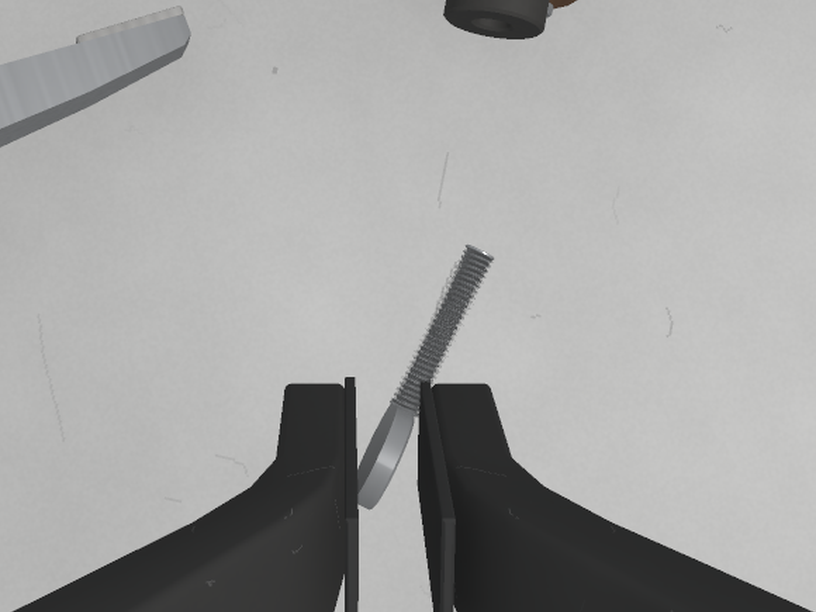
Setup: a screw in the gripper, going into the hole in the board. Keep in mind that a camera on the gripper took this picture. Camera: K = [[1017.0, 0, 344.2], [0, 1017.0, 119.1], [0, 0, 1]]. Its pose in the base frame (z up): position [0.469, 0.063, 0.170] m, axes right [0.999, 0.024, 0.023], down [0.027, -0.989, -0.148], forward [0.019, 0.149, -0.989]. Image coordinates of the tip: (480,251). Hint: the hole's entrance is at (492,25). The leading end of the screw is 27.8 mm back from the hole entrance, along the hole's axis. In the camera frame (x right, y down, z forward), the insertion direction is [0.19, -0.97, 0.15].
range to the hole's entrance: 12.9 cm
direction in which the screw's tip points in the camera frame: [0.45, -0.88, 0.15]
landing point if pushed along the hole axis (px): (518,33)
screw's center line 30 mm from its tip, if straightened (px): (436,502)

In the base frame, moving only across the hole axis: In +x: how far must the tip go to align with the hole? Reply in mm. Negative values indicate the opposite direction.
-3.5

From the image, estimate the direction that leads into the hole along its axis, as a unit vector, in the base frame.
[0.17, 0.99, 0.00]

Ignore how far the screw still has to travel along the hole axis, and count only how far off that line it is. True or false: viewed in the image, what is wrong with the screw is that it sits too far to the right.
True

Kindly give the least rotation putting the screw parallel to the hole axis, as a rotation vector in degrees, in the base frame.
[0, 0, 16]

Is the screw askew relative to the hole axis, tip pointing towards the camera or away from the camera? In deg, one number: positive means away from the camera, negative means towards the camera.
2

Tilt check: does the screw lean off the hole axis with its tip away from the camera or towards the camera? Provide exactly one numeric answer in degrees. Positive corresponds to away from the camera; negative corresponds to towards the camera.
2

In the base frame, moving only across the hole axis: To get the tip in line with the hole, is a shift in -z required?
no

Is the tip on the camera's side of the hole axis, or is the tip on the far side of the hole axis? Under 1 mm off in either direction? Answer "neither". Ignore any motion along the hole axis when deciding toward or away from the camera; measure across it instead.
far side

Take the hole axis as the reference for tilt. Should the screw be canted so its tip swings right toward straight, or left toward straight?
Left

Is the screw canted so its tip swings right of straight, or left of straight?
Right
